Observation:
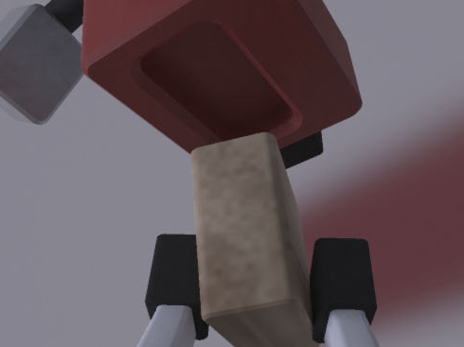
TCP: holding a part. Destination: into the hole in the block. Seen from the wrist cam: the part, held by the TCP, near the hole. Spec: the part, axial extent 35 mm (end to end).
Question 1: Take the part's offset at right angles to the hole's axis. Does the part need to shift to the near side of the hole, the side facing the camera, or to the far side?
near
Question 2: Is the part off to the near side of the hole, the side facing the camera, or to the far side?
far
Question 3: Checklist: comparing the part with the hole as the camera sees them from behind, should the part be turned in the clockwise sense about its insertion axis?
No
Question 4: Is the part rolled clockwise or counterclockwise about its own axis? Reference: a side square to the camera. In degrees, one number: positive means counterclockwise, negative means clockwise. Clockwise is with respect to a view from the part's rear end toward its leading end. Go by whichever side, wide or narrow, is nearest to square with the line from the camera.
9.8
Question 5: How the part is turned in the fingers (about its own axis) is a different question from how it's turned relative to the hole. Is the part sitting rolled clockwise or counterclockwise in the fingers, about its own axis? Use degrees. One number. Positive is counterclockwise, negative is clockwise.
13.1
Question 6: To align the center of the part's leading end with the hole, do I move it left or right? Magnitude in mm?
left, 3.7 mm
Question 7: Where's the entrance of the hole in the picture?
(223, 99)
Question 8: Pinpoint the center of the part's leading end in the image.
(250, 183)
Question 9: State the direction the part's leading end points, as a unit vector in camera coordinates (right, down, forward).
[-0.11, -0.90, 0.43]
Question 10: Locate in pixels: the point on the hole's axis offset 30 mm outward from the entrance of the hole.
(236, 217)
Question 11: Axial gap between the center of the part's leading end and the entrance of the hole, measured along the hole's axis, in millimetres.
17.4 mm
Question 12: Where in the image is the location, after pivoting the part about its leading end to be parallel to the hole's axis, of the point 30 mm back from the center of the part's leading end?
(266, 311)
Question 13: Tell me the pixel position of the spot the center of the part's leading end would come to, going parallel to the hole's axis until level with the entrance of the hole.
(242, 121)
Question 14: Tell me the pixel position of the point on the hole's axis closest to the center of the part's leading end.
(230, 164)
